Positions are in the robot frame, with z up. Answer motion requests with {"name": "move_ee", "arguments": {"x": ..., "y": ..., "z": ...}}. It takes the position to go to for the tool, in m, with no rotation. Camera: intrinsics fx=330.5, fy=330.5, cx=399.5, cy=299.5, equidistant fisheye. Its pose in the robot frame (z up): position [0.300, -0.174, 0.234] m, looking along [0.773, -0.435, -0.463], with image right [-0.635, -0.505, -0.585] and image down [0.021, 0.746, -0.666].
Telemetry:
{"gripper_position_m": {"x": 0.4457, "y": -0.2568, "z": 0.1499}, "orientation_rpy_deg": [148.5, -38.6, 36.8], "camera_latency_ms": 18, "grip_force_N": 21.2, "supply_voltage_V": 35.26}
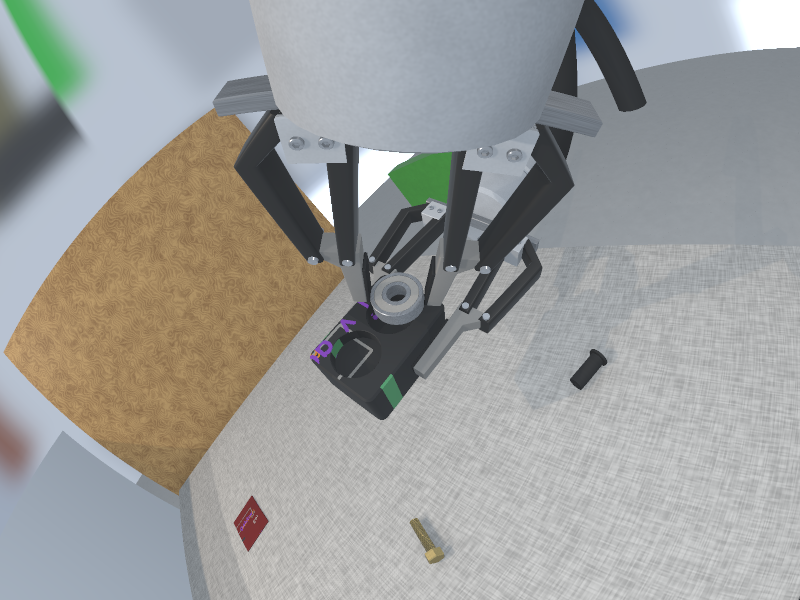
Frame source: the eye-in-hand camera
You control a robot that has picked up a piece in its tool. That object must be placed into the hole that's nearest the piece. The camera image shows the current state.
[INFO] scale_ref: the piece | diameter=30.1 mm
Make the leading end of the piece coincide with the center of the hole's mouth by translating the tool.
{"name": "move_ee", "arguments": {"x": 0.4553, "y": -0.2538, "z": 0.1451}}
